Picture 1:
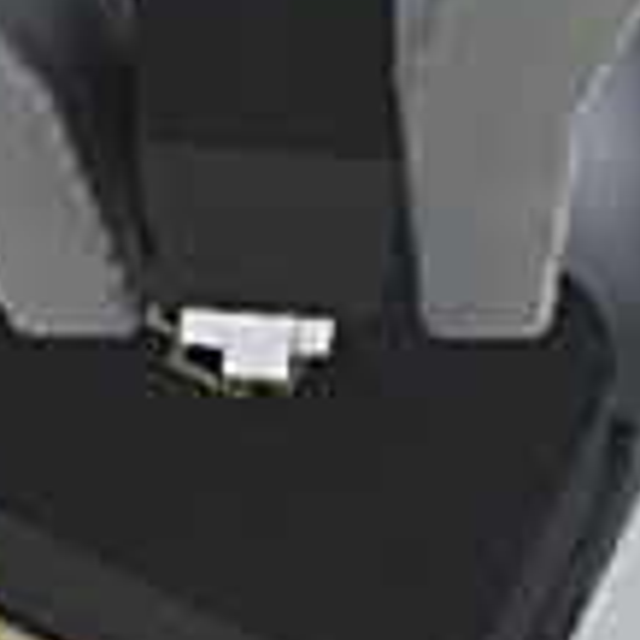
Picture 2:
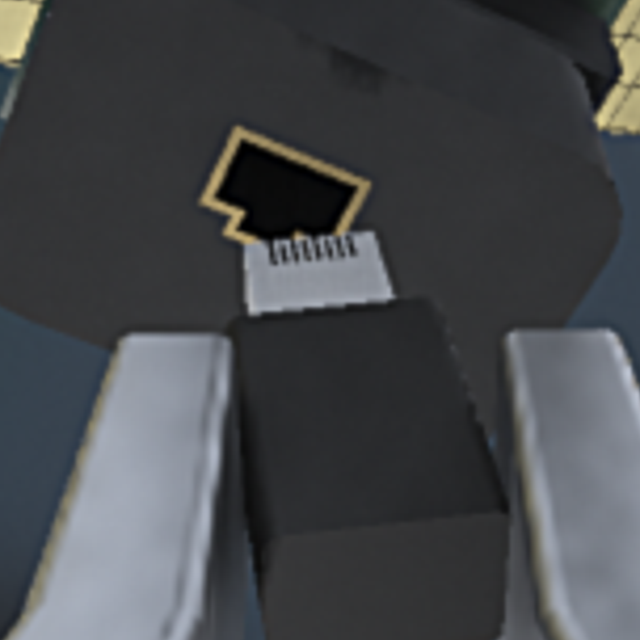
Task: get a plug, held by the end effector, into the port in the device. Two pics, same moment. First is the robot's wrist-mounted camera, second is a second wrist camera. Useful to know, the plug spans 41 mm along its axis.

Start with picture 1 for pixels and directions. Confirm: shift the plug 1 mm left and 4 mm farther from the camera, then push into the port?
Not yet. Tilt the plug's back end 8° left and 5° farther from the camera, pivoting on its leading end. Twist it 26° clockwise, as seen from its back end. Then make that move, and guide it straight in.
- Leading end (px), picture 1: (255, 307)
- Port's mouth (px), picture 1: (239, 311)
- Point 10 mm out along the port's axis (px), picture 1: (223, 255)
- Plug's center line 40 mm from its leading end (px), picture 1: (275, 55)
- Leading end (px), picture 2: (309, 267)
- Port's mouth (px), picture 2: (285, 192)
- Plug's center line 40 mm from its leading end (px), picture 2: (385, 579)
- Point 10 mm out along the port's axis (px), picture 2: (281, 246)
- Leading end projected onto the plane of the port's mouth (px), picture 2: (311, 222)
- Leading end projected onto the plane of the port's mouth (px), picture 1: (267, 350)

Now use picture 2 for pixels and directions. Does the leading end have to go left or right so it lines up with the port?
Left

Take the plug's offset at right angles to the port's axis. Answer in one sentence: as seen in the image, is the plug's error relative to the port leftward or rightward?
Its error is rightward.
